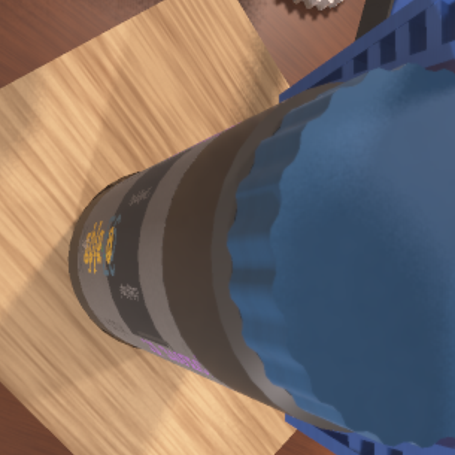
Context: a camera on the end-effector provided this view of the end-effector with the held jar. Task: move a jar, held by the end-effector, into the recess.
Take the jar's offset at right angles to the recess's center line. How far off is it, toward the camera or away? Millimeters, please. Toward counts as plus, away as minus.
+3.7 mm

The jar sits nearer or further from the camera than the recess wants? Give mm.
Nearer, 3.7 mm.

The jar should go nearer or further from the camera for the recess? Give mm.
Further, 3.7 mm.
